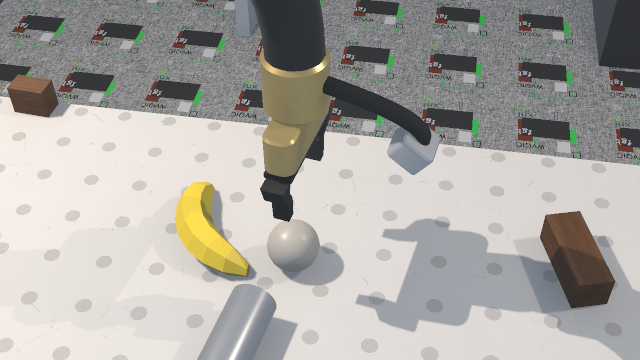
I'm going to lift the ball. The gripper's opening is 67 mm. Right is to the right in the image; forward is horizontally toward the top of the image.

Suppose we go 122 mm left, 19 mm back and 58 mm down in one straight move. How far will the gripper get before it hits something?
All the way
